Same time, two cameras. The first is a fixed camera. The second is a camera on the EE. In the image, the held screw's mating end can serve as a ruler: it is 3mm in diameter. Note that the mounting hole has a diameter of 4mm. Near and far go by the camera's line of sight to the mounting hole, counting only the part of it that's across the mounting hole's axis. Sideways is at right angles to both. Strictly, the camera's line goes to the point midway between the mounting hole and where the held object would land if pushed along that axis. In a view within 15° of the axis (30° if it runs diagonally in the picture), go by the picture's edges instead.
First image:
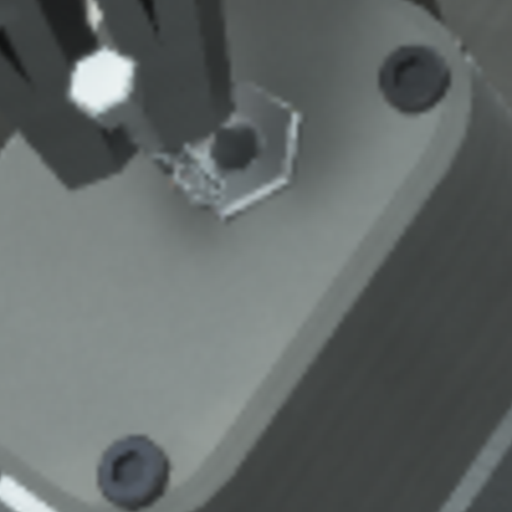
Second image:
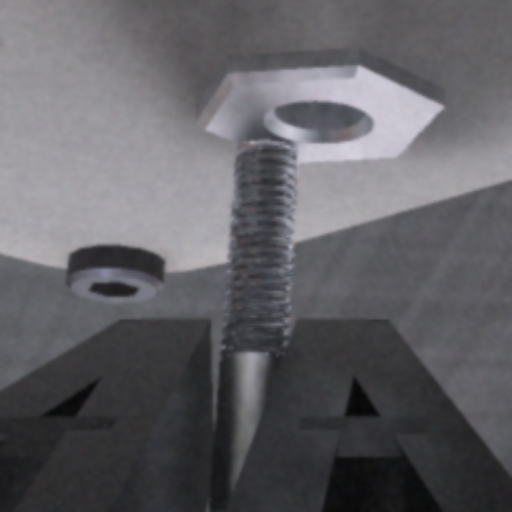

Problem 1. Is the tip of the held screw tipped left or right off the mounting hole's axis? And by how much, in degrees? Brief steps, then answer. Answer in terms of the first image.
Tip at (207, 190)
10 mm back along its center line: (153, 134)
If it were straight, that would be at (153, 135)
The difference has a component of 0.9 px right
At about 13.84 px/mm, that's 0.9 / 13.84 = 0.1 mm
Its tail end leans asin(0.1 / 10) = 1° that way, so its tip points left
So: Left, 1°

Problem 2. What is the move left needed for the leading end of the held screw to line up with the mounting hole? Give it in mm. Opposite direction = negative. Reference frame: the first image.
-3.6

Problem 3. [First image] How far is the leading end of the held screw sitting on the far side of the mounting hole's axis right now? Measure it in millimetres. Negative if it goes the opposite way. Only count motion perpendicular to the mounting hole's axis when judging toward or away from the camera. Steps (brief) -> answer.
The first image: tip at (207, 190), mounting hole at (232, 145)
The second image: tip at (267, 151), mounting hole at (319, 122)
Let g be the gap along the axis, d the offset away from the first image's camera, and s the offset to the right in the first image
s ≈ -3.6 mm
In the first image it looks -1.1 mm out along the axis: 0.56 g + 0.83 d + 0.01 s = -1.1
In the second image it looks 1.4 mm out along the axis: 0.92 g - 0.32 d - 0.21 s = 1.4
Solving: g = 0.2 mm, d = -1.4 mm
So: -1.4
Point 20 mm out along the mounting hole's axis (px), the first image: (122, 29)
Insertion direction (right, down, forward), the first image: [0.39, 0.49, 0.78]
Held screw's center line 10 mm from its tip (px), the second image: (253, 368)
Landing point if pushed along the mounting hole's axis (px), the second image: (267, 147)
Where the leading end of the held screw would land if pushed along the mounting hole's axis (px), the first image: (208, 191)

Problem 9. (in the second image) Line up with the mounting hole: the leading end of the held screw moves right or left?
Right

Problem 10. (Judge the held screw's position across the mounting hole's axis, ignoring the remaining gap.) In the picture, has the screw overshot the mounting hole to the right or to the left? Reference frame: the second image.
It has overshot to the left.
